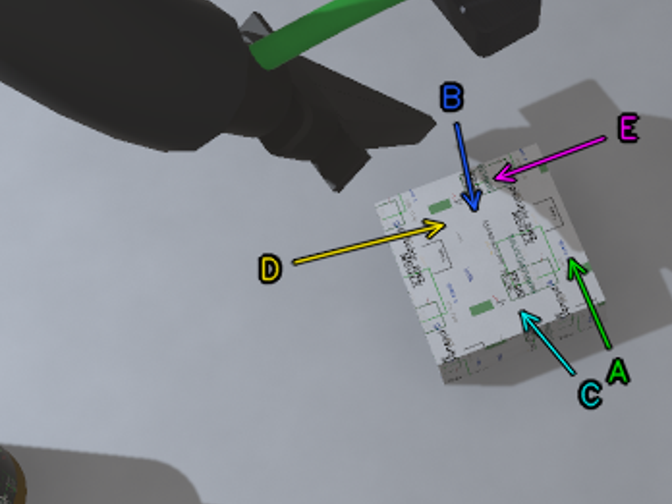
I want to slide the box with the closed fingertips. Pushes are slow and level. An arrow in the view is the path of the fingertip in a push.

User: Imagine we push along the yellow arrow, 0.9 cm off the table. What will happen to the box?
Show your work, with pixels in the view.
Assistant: The push goes from (294, 262) to (441, 225).
In the view, it goes mostly right.
The center of mass is at (490, 263). Projected to the push's height, it's at (492, 267).
The push's line passes above the center of mass.
Pushing right, above the center of mass, turns it clockwise.
Answer: It slides, and turns clockwise by about 20° (seen from above).
